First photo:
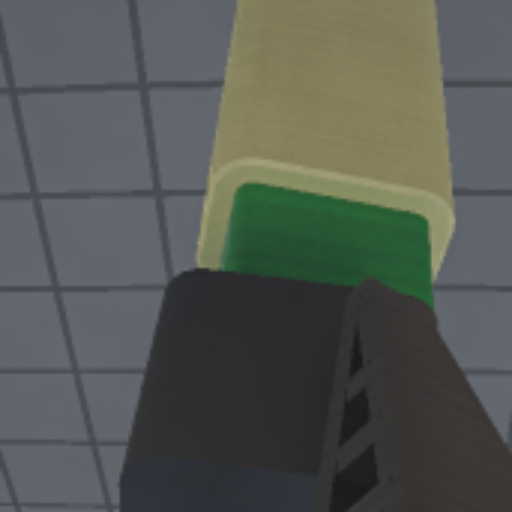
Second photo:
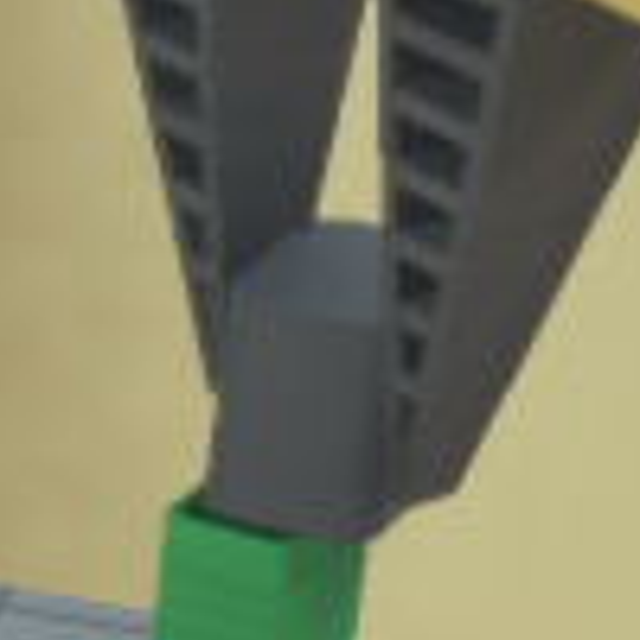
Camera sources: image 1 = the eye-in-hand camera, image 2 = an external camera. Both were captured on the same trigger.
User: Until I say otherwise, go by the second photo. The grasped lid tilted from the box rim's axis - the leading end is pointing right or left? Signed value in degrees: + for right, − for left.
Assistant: -1

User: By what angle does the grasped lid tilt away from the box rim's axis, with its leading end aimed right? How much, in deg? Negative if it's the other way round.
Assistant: -1

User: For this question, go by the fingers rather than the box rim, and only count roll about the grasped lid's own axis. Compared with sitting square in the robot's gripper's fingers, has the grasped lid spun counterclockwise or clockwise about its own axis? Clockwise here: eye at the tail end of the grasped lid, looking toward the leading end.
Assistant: Counterclockwise

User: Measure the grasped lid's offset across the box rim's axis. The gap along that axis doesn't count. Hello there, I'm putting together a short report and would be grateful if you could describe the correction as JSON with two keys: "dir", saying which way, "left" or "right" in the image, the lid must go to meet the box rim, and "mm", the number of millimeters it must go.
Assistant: {"dir": "left", "mm": 5.3}

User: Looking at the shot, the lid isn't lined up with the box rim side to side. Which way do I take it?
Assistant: Left

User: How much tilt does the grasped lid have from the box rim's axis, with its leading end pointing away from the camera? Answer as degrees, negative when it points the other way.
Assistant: -2

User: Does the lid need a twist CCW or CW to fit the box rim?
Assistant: It needs a 6° twist CW.
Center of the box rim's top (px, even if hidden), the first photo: (317, 375)
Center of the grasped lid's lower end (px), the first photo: (296, 348)
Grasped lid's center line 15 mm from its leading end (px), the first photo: (283, 458)
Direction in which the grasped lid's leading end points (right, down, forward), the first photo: [0.08, -0.72, 0.69]
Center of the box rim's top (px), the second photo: (272, 493)
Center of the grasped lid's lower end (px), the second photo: (324, 486)
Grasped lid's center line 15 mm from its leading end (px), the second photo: (344, 356)
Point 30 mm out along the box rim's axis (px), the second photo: (304, 233)
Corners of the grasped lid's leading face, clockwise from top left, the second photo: (189, 511), (283, 423), (456, 462), (367, 553)
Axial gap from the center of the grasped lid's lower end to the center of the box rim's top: 0.8 mm
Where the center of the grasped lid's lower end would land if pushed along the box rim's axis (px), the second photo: (323, 493)
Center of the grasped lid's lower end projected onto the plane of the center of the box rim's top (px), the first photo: (297, 342)

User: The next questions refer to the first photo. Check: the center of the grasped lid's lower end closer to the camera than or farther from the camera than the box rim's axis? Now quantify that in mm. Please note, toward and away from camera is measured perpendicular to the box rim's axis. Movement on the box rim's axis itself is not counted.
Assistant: 4.8 mm closer

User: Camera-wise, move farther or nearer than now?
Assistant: Farther
